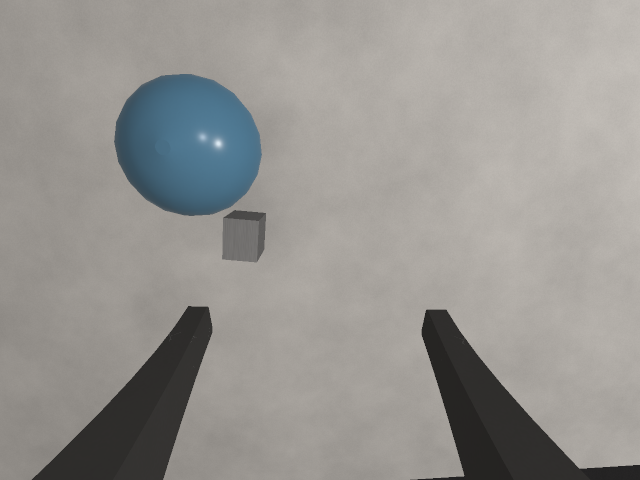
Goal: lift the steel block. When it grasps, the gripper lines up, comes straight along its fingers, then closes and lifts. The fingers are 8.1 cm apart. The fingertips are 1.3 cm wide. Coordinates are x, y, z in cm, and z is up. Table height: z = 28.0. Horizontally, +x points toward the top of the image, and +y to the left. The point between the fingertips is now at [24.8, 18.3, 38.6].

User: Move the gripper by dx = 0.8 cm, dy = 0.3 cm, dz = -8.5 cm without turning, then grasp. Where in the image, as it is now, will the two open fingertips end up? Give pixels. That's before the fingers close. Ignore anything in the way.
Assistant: [248, 241] and [378, 243]

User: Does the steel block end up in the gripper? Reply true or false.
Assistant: false
